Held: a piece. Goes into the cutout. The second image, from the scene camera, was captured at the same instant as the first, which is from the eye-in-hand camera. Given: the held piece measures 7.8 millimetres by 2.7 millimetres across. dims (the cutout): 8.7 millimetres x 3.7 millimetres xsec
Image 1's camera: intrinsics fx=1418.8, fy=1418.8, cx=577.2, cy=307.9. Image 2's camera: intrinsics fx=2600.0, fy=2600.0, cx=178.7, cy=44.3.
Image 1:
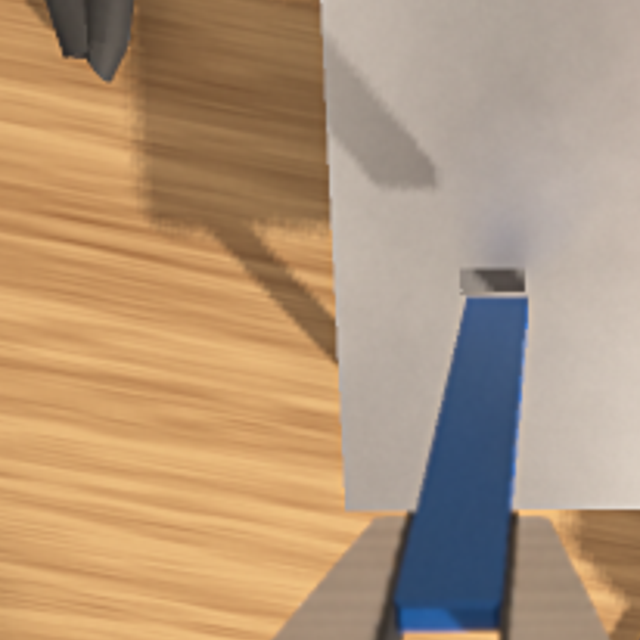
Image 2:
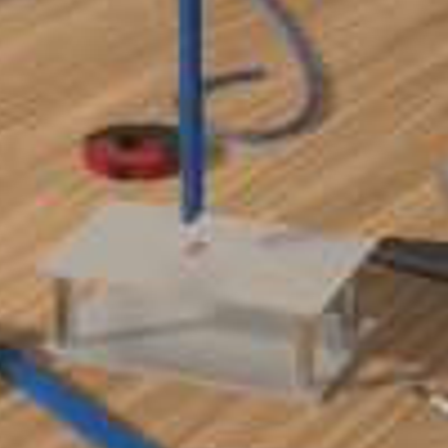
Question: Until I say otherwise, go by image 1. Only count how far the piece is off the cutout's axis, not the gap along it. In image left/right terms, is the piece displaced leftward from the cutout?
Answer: No
